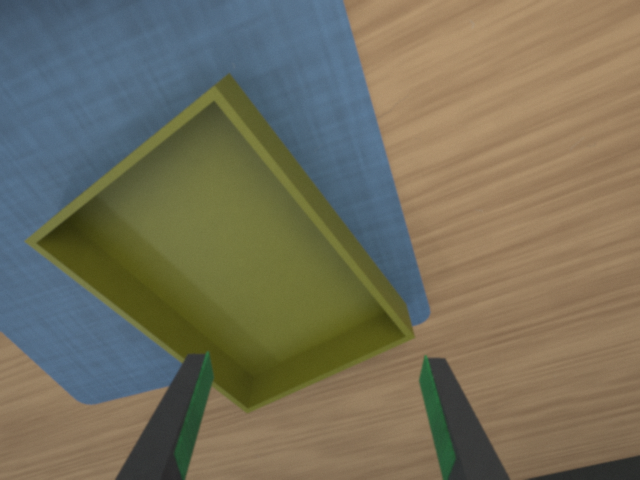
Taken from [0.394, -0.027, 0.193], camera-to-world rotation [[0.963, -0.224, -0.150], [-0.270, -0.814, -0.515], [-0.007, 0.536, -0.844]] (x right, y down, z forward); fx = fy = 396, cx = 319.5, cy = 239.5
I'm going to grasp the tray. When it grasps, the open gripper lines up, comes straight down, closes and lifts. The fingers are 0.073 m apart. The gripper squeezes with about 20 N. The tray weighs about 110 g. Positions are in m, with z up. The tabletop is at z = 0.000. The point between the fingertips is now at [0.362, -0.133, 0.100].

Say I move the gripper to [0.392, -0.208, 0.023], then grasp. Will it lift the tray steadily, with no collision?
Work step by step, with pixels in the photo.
Open fingertips: [338, 333] and [459, 335]
Their height above the table: 0.023 m
Way in: clear.
The fingers overlap it by 0.007 m from their tips.
Width at the pads: 0.019 m
Once gripped, the pads press on it about 20° from head-on.
Weight: about 110 g
Center of mass: [241, 270], 0.099 m horizontally from the middle of where it's gripped
The pads can hold that.
Answer: Yes
